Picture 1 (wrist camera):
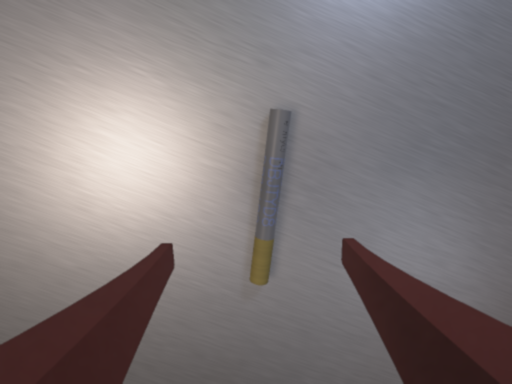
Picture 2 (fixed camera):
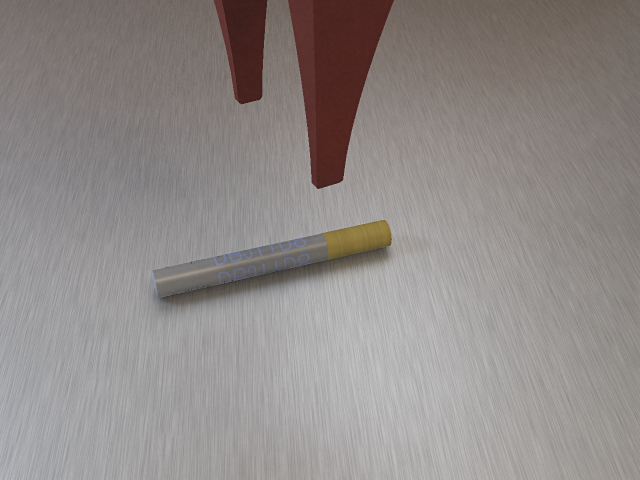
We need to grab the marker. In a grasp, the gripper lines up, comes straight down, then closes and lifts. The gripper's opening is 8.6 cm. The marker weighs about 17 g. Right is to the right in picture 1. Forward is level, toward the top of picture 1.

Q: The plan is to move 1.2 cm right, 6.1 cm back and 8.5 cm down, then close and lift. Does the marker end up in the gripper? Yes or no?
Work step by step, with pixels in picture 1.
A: Open fingertips: (220, 276) and (321, 273)
Their height above the table: 0.8 cm
Way in: clear.
The fingers overlap it by 0.8 cm from their tips.
Width at the pads: 1.6 cm
Once gripped, the pads press on it head-on.
Weight: about 17 g
Center of mass: (269, 201), 6.5 cm horizontally from the middle of where it's gripped
The pads can hold that.
Answer: Yes

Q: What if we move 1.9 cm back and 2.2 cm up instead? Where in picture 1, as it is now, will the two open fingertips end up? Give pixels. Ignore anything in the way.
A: (162, 315) and (352, 310)

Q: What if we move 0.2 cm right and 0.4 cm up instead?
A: (175, 258) and (347, 253)

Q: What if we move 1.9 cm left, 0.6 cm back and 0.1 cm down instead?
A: (137, 263) and (303, 258)

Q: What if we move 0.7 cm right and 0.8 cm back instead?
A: (188, 269) and (354, 264)

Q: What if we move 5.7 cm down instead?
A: (195, 218) and (317, 215)

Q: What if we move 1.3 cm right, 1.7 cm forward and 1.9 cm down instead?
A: (203, 210) and (356, 206)

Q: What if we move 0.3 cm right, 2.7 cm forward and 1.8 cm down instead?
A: (184, 194) and (341, 189)
